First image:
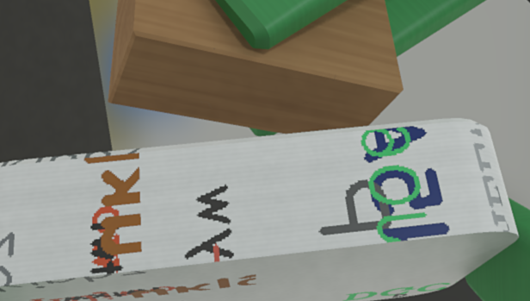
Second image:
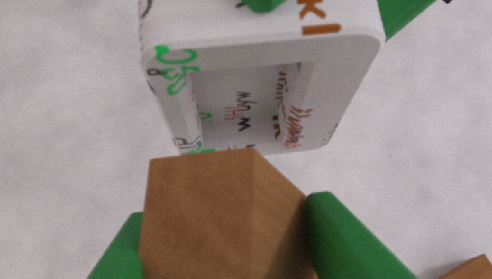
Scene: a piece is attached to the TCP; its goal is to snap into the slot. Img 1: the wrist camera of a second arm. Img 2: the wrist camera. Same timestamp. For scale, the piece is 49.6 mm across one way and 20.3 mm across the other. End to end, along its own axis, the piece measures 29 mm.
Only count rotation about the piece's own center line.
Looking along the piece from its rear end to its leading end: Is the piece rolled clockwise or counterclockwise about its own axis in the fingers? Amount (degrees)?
counterclockwise, 23 deg
